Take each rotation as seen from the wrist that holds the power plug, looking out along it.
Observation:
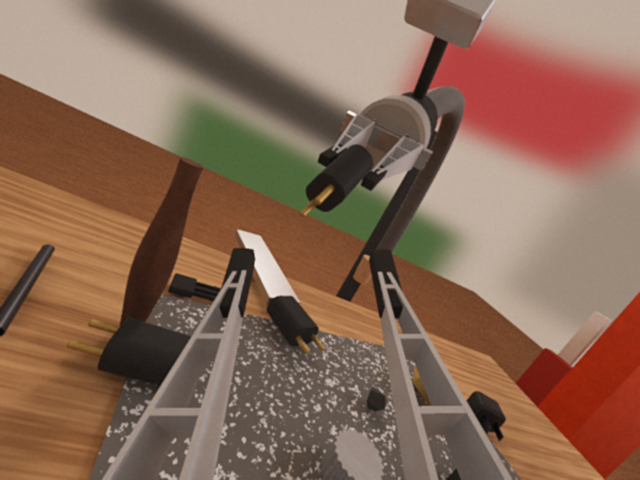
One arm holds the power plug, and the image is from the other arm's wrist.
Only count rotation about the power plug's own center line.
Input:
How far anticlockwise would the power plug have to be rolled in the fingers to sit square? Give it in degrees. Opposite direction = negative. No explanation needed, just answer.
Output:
-25
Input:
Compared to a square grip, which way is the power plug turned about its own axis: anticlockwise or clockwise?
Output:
Anticlockwise
